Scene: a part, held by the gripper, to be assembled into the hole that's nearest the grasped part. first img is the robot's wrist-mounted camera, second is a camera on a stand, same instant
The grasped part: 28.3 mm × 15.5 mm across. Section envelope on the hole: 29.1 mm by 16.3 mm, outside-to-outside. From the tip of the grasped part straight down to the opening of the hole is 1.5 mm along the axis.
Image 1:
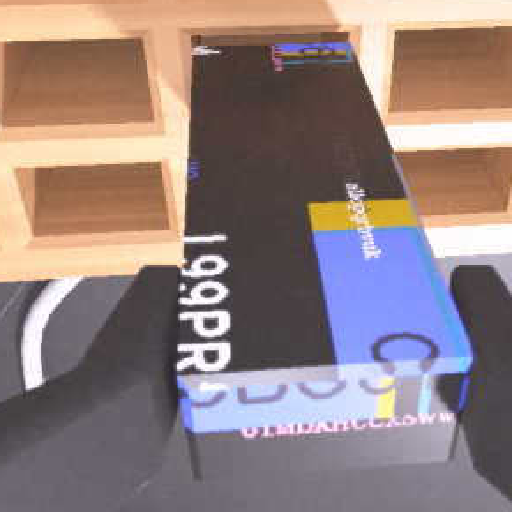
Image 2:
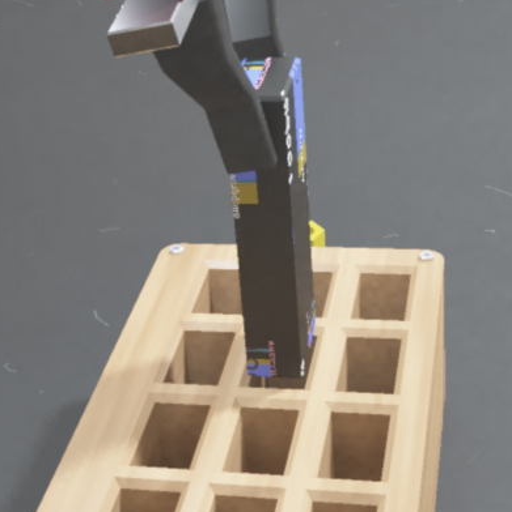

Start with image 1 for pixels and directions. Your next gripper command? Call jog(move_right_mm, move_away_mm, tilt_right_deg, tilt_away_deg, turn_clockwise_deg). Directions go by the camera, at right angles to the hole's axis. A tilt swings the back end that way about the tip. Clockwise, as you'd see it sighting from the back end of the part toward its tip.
jog(-0.1, 0.0, 0, 0, 0)
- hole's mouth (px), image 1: [272, 81]
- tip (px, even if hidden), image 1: [273, 84]
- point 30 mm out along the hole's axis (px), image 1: [285, 157]
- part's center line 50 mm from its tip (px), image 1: [297, 232]
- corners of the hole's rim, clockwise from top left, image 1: [190, 39], [350, 34], [347, 118], [199, 124]
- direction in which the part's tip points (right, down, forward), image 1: [-0.11, -0.66, 0.75]
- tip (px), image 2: [282, 351]
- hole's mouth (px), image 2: [283, 355]
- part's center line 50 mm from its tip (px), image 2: [271, 197]
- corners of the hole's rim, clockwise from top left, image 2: [263, 327], [317, 329], [303, 386], [246, 383]
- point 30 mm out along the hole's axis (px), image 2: [276, 266]
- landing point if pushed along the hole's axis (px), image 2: [283, 355]
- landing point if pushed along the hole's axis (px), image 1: [273, 81]
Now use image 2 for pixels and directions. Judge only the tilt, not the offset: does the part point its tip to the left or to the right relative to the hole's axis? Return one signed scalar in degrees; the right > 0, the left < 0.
0
